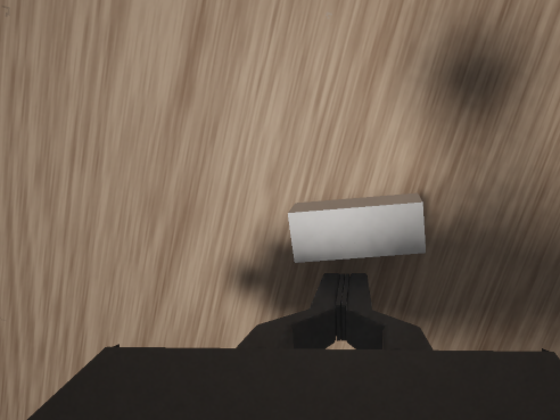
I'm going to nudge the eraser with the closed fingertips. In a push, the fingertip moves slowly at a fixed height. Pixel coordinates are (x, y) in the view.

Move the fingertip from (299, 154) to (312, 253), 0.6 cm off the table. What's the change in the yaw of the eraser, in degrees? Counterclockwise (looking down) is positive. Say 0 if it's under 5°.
47

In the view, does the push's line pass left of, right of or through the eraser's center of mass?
Left of it

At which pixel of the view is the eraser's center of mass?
(357, 226)

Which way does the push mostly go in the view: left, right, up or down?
down
